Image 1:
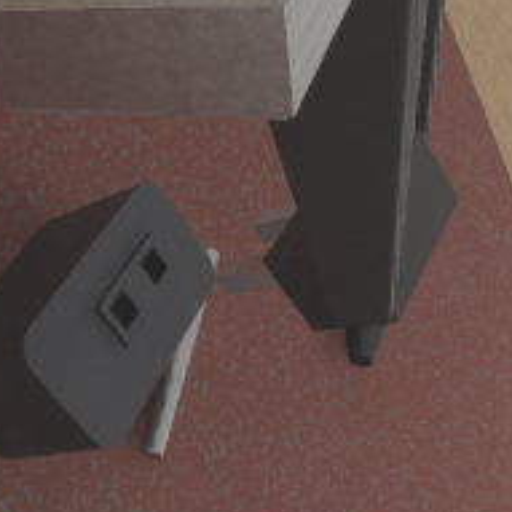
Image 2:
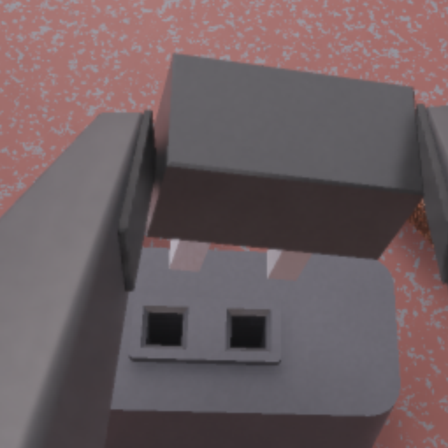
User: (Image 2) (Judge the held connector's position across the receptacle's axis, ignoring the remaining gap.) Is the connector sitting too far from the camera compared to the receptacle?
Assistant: No
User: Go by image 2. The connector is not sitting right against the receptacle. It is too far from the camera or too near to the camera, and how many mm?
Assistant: Too near to the camera, by 2.3 mm.
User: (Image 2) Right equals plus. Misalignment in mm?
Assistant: 2.8 mm
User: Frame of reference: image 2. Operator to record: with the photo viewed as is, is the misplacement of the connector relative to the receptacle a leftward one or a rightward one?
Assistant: Rightward
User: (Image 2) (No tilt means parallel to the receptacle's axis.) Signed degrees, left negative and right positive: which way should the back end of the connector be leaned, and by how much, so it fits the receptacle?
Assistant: -9°
